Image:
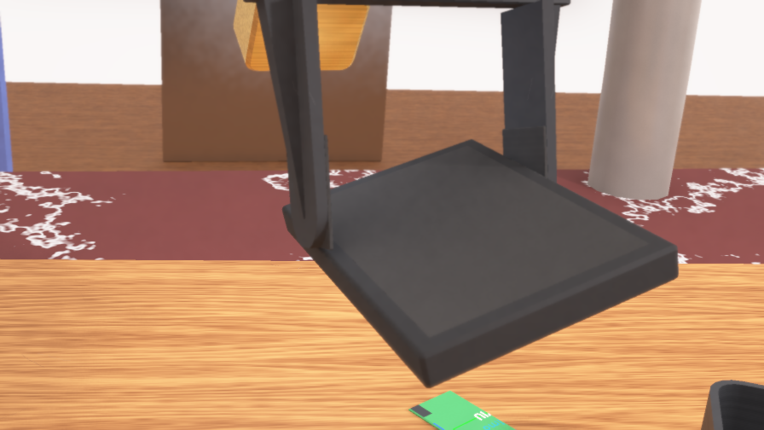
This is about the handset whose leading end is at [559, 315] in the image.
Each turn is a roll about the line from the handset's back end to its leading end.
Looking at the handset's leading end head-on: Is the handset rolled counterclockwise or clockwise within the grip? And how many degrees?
counterclockwise, 16.2°
